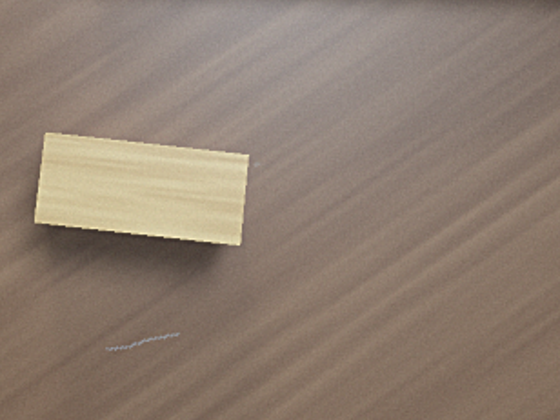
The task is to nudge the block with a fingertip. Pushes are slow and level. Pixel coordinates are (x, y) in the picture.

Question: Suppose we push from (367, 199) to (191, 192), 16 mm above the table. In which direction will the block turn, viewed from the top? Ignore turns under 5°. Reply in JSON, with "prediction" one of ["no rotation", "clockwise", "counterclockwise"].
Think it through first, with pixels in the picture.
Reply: In the picture, it goes mostly left.
The center of mass is at (141, 190).
The push's line passes through the center of mass.
Pushing left, through the center of mass, slides it with almost no turn.
Answer: {"prediction": "no rotation"}
